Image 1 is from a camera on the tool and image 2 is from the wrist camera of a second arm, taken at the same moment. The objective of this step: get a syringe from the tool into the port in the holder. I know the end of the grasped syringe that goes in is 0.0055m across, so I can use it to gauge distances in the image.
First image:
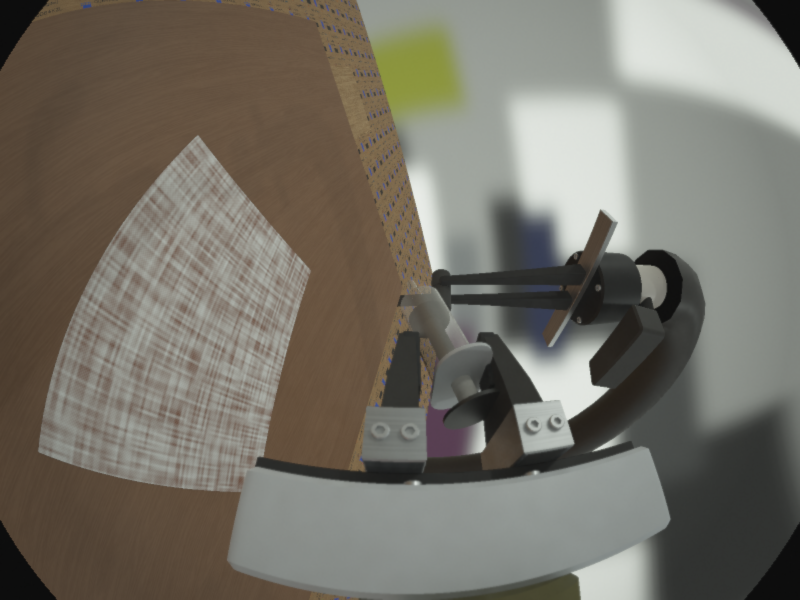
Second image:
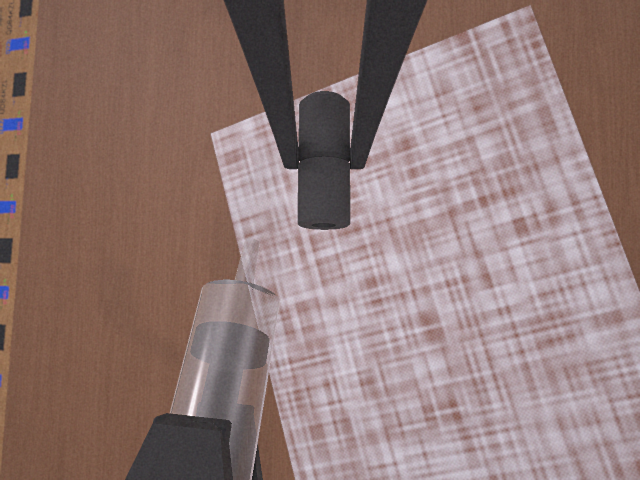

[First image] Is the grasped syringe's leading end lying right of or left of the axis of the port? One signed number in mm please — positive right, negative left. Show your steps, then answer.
Tip at [410, 283], port at [440, 309]
Gap along the axis ≈ 1.5 mm
Pushed straight in, it lands at [410, 281]
Its miss has a component of 32.0 px left
Scale that way ≈ 1.67 px/mm
Offset = 32.0 / 1.67 = 19.2 mm
Answer: -19.2
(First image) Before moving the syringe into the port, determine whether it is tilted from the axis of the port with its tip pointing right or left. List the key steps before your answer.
Tip at [410, 283]
50 mm back along its center line: [443, 347]
If it were straight, that would be at [399, 356]
The difference has a component of 42.5 px right
At about 2.23 px/mm, that's 42.5 / 2.23 = 19.1 mm
Its back end leans asin(19.1 / 50) = 22° that way, so its tip points left
Answer: left
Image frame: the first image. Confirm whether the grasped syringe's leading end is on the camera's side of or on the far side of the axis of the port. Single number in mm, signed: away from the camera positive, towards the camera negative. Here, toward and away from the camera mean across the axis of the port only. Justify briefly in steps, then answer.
The first image: tip at [410, 283], port at [440, 309]
The second image: tip at [252, 242], port at [323, 225]
Let g be the gap along the axis, d the offset away from the first image's camera, and s the offset to the right in the first image
s ≈ -19.1 mm
In the first image it looks -14.5 mm out along the axis: 0.72 g + 0.69 d + 0.05 s = -14.5
In the second image it looks -21.0 mm across the axis (right is positive): 1.0 d - 0.02 s = -21.0
Solving: g = 1.7 mm, d = -21.4 mm
Answer: -21.4
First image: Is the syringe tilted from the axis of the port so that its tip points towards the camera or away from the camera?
away
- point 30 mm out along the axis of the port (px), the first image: [439, 348]
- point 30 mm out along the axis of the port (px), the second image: [322, 346]
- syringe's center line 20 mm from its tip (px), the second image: [239, 305]
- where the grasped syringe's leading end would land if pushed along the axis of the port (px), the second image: [252, 237]
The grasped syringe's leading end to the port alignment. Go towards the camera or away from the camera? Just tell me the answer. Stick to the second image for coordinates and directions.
towards
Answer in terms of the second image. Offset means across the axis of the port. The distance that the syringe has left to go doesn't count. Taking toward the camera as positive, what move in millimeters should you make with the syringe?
21.2 mm
